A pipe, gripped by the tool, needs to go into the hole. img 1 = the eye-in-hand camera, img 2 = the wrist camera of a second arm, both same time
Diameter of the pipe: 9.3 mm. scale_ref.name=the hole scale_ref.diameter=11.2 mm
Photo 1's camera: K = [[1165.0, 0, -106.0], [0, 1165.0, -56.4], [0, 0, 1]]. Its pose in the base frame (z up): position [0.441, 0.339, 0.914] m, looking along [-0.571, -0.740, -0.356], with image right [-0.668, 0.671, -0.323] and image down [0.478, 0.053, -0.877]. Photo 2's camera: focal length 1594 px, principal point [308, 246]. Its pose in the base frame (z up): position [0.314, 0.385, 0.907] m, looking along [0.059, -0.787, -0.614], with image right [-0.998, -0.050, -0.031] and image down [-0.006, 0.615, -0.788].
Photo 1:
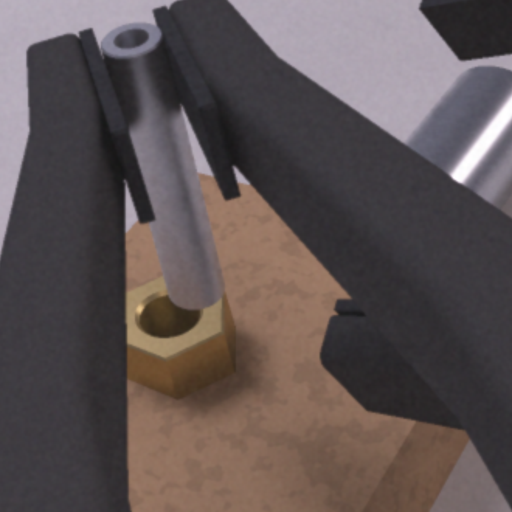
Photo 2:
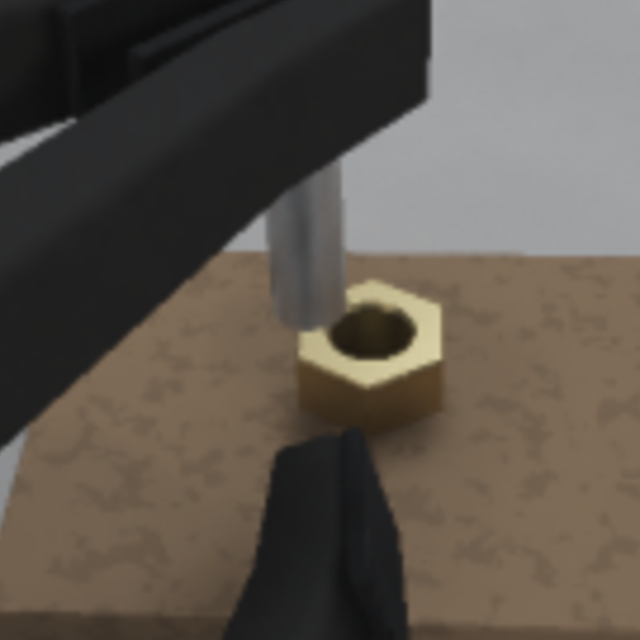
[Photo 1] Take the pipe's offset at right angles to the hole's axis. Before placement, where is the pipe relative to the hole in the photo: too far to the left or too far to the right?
It's too far to the right.
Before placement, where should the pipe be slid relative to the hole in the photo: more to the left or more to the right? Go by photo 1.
It should be slid more to the left.
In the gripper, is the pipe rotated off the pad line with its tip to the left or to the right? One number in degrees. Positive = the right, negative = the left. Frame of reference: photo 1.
-1
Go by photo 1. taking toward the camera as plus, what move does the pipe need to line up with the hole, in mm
-15.3 mm
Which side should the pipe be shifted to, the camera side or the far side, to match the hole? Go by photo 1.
The far side, 15.3 mm.
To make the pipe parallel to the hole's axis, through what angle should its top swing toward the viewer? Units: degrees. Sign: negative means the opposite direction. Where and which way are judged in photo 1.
-3
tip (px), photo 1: [196, 288]
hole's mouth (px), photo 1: [168, 312]
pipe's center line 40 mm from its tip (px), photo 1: [144, 90]
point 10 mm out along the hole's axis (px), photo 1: [155, 270]
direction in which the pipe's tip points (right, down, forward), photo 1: [0.30, 0.86, 0.40]
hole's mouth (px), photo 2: [371, 330]
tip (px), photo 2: [310, 304]
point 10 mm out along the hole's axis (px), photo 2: [370, 274]
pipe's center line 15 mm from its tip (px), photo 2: [303, 211]
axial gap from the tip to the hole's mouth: 16.9 mm
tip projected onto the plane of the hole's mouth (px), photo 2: [314, 404]
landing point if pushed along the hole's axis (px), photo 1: [219, 365]
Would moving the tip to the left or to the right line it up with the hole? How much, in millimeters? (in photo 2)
right, 7.9 mm
